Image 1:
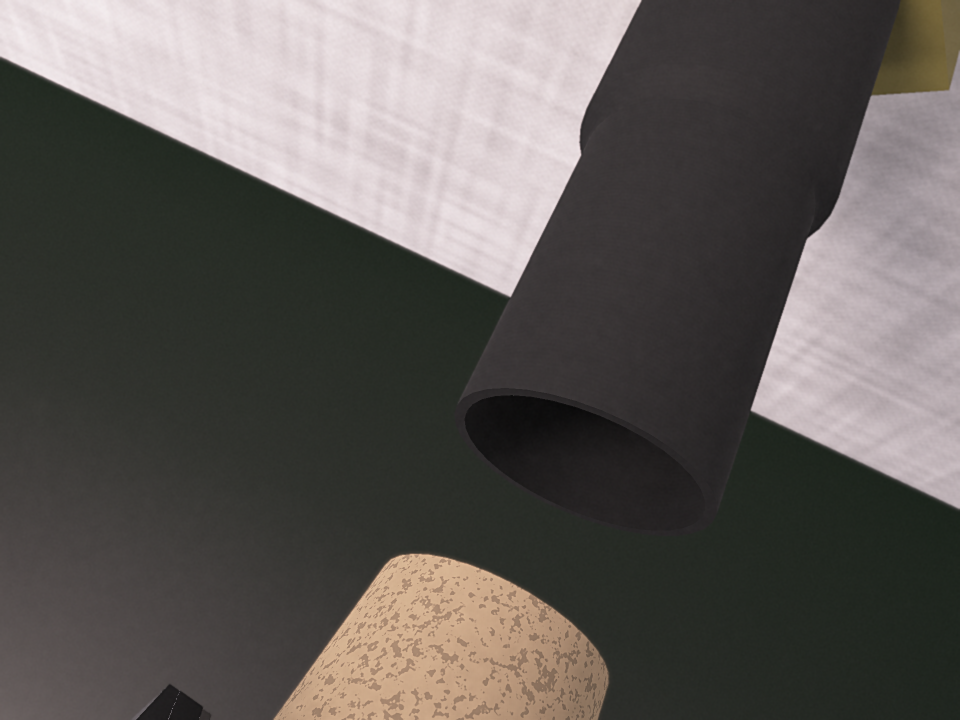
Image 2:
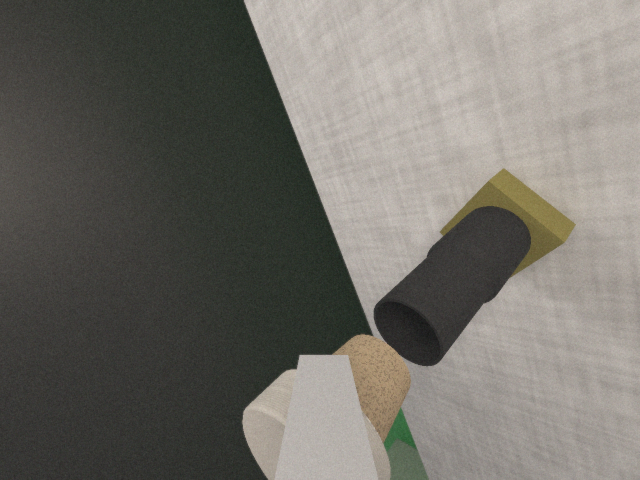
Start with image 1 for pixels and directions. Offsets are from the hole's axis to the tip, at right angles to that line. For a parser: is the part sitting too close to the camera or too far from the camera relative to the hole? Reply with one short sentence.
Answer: It is too close to the camera.

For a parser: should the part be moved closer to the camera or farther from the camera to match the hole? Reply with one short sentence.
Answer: It should be moved farther from the camera.

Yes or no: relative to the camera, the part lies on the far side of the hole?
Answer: No

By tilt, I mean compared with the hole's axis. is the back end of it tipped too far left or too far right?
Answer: left

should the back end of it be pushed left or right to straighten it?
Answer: right

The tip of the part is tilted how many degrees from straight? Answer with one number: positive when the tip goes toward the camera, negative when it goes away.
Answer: -9°

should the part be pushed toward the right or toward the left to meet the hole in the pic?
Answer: toward the right
